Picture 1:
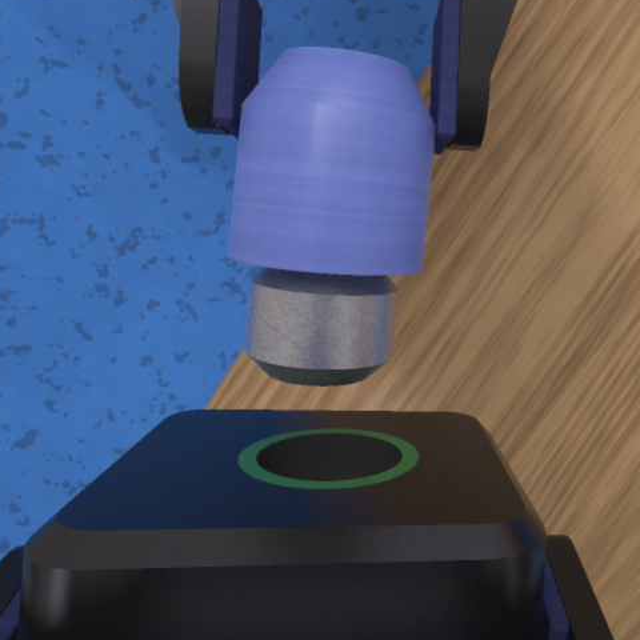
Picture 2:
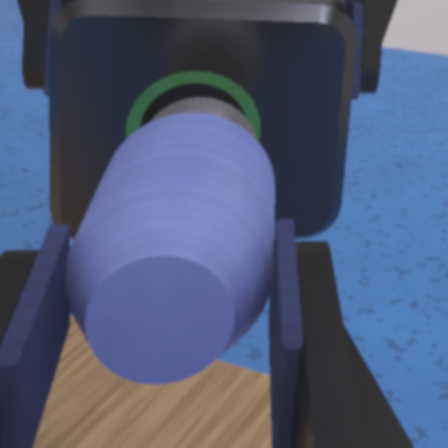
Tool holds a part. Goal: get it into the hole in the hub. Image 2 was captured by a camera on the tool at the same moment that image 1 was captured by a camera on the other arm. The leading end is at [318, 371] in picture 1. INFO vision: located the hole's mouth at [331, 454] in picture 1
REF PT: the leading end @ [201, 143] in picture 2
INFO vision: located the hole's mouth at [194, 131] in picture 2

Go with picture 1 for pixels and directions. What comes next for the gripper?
Tilt the part's tail end 3° away from the camera, pivoting on its leading end. Move the part 2.2 mm right and 4.8 mm away from the camera. Then push it straight in.
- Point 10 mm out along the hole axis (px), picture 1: [335, 379]
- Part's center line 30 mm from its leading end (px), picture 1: [340, 136]
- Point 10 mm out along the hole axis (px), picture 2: [188, 163]
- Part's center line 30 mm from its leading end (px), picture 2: [173, 264]
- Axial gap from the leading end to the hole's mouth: 12.1 mm
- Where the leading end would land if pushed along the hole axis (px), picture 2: [206, 106]
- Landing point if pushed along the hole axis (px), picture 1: [312, 467]

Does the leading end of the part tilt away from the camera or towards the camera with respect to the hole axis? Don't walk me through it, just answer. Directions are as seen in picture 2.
Away

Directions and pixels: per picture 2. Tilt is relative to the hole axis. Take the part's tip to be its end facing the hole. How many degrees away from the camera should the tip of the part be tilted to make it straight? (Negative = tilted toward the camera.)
-3°

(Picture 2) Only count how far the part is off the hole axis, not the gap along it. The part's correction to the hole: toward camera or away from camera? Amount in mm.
Away from camera, 5.1 mm.
